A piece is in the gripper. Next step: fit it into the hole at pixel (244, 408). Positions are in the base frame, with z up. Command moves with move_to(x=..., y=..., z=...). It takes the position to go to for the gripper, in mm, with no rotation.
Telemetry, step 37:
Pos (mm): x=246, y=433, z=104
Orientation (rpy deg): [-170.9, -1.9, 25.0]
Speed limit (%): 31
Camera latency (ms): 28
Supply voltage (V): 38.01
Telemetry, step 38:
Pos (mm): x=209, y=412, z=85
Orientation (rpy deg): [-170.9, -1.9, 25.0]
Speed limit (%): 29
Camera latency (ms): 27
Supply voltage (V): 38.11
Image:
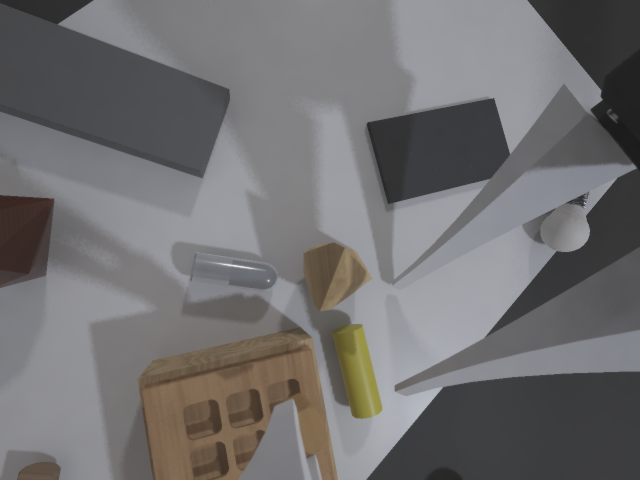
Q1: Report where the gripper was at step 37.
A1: x=246, y=433, z=104

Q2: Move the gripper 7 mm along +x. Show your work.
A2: Now at x=209, y=412, z=85
Move by x=7, y=0, z=0
x: 209 + 7 = 216
y: 412 + 0 = 412
z: 85 + 0 = 85
So: move_to(x=216, y=412, z=85)
